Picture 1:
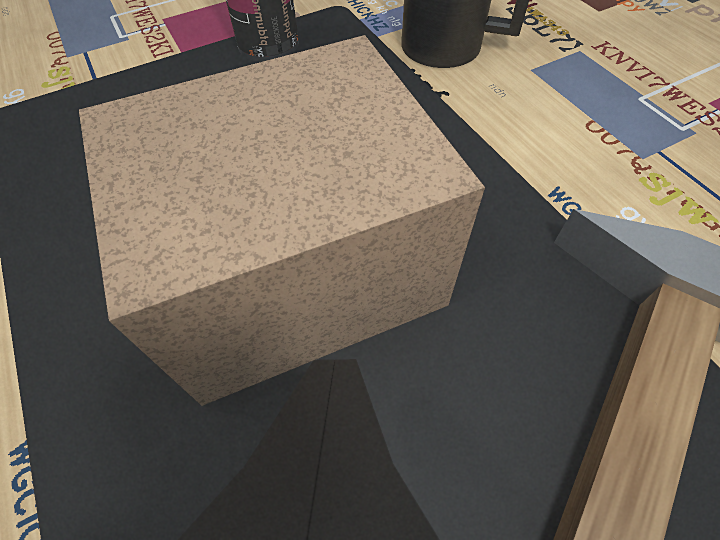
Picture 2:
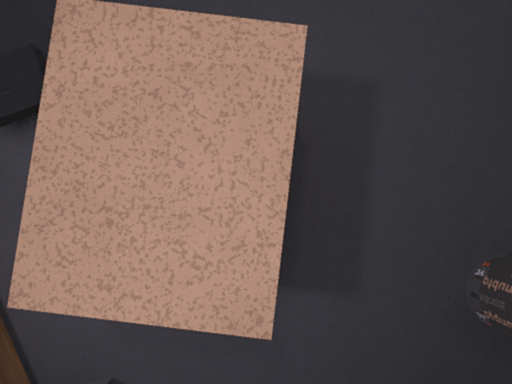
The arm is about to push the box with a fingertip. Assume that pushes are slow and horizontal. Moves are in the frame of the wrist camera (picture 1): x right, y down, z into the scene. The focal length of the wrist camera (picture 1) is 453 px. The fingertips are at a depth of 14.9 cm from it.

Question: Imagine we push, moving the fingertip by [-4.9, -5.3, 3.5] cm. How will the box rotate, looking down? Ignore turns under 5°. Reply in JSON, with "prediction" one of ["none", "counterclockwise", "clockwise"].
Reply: {"prediction": "clockwise"}

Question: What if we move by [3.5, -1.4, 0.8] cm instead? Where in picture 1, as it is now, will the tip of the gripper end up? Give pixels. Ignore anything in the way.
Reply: [438, 333]

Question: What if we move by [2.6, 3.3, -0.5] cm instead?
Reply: [417, 485]
